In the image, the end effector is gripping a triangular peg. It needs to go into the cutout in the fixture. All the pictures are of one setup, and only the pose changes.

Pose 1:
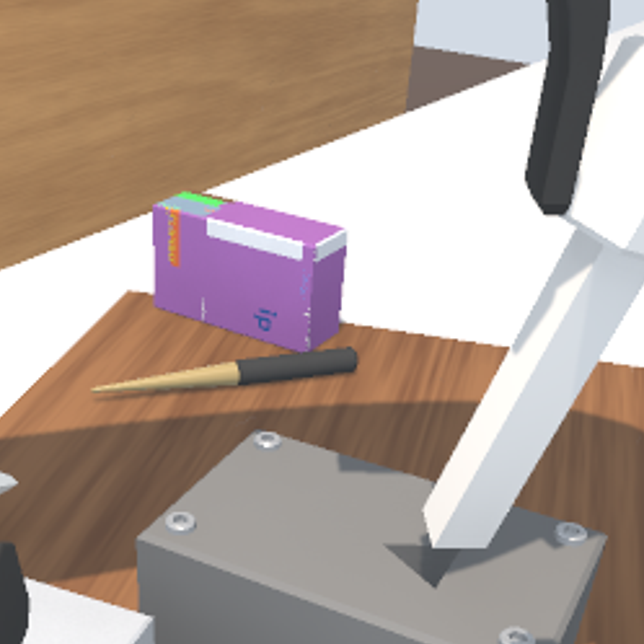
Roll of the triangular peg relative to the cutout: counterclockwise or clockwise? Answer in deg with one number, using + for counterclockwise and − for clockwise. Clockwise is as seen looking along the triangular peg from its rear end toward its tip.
-33
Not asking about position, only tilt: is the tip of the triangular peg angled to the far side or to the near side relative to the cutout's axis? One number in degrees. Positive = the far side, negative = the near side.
-8
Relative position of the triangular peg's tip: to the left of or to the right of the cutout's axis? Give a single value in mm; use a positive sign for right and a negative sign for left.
2.5
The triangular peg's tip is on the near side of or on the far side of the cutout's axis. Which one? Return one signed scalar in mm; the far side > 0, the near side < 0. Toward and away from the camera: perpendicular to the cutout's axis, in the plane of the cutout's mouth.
-0.6
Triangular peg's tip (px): (447, 534)

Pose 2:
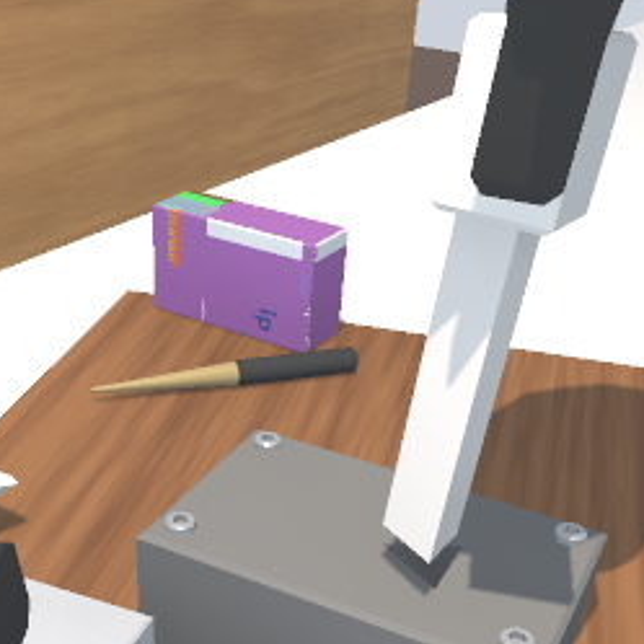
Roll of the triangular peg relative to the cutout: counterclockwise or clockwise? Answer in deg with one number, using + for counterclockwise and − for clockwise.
-3
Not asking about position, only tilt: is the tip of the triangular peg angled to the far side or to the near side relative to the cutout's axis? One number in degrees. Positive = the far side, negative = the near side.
-6
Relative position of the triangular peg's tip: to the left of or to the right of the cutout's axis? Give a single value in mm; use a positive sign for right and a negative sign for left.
-1.2
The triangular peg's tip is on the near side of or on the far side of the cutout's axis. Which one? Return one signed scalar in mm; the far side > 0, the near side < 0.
-5.1
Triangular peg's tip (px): (422, 540)

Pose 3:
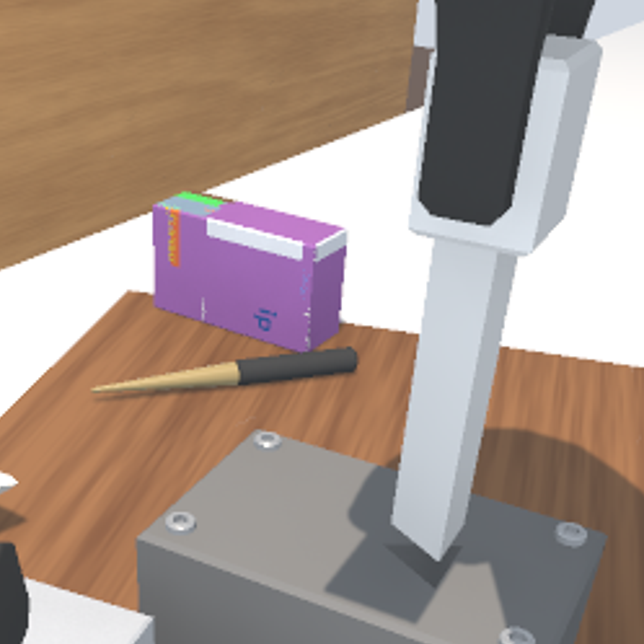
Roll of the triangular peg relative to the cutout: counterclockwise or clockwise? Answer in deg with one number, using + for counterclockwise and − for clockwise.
0
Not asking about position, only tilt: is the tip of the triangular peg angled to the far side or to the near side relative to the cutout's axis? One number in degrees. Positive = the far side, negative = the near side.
0
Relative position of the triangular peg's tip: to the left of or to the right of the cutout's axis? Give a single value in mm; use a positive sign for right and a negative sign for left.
0.0
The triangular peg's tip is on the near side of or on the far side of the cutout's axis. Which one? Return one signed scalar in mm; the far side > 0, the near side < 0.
0.0
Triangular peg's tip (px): (431, 536)

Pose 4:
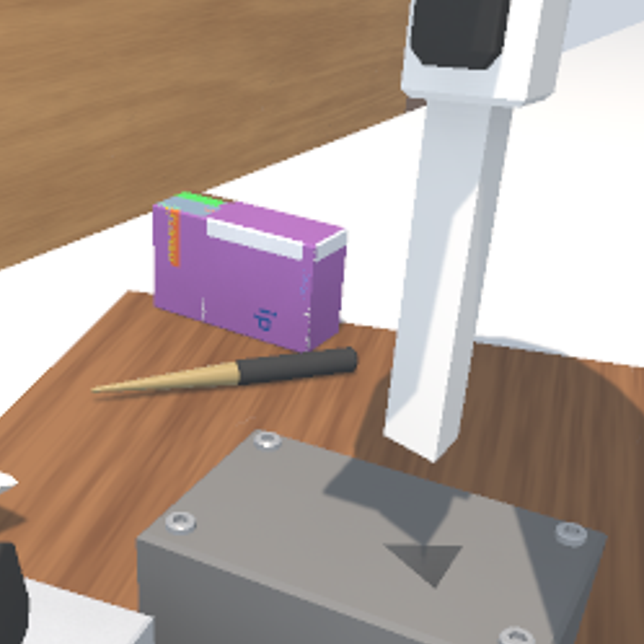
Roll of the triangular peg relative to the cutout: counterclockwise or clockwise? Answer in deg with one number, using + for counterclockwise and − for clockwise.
1
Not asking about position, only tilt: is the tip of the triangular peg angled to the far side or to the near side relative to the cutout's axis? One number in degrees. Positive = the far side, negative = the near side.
-7
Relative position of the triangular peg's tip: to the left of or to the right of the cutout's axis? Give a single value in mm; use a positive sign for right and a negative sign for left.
-3.4
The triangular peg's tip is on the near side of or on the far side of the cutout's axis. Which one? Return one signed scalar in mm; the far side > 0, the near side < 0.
4.8
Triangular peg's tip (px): (425, 444)
